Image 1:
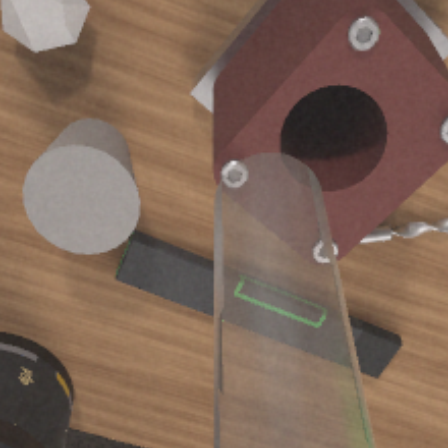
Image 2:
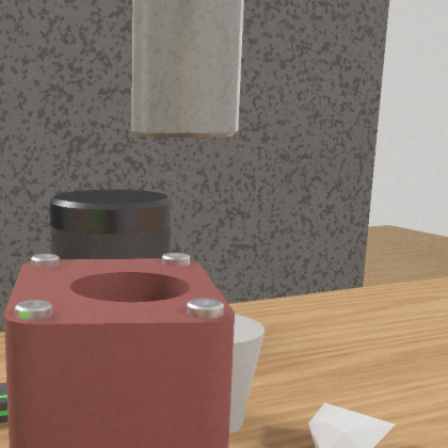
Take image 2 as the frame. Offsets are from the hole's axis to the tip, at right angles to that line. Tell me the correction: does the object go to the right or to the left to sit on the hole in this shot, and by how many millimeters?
To the left, 10.9 millimeters

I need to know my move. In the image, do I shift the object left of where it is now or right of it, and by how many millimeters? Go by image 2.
Left of it, 10.9 mm

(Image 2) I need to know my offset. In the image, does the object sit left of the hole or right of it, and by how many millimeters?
Right of it, 10.9 mm

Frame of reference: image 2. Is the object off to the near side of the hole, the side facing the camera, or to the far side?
far

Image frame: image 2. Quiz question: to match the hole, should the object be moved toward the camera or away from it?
Toward it
